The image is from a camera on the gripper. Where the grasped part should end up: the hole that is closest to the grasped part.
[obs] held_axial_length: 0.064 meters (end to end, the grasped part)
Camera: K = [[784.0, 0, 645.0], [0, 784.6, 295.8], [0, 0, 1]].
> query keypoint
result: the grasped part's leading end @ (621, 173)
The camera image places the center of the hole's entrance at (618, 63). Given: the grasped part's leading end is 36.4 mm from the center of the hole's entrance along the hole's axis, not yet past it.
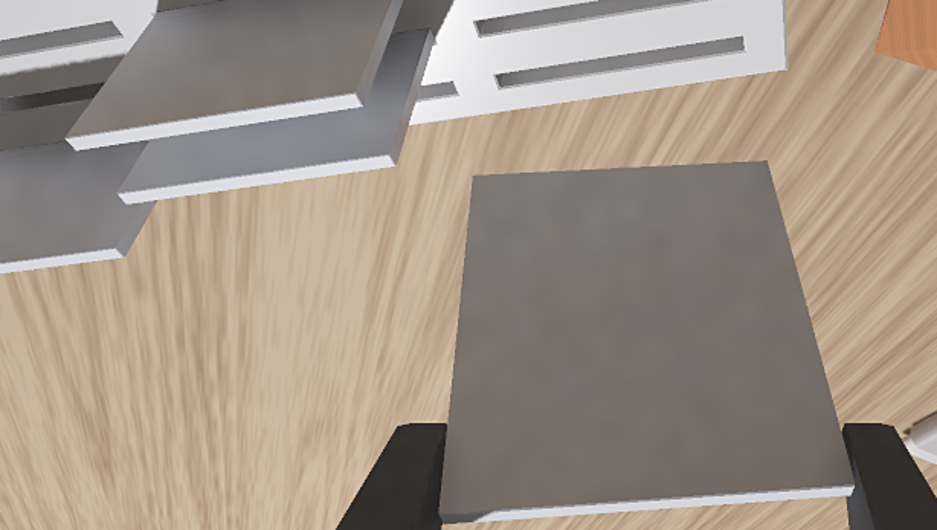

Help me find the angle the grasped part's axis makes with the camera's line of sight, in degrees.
41°

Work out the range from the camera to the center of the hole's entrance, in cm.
17.3 cm

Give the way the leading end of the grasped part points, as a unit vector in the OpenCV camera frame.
[-0.08, -0.76, 0.65]

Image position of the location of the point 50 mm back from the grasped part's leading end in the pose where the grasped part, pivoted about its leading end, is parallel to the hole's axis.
(614, 412)

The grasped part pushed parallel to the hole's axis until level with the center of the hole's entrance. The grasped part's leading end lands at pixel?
(625, 57)

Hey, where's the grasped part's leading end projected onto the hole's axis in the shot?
(613, 179)

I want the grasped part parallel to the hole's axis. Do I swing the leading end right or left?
right

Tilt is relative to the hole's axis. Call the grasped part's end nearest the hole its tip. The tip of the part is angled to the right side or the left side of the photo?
It is angled to the left side.

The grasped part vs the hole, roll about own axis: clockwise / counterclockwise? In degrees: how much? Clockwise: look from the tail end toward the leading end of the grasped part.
clockwise, 10°

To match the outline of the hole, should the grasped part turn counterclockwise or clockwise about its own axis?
counterclockwise

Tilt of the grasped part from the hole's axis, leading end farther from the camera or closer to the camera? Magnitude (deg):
farther, 1°

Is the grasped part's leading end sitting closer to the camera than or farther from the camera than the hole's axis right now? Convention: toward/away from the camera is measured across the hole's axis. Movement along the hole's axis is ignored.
closer
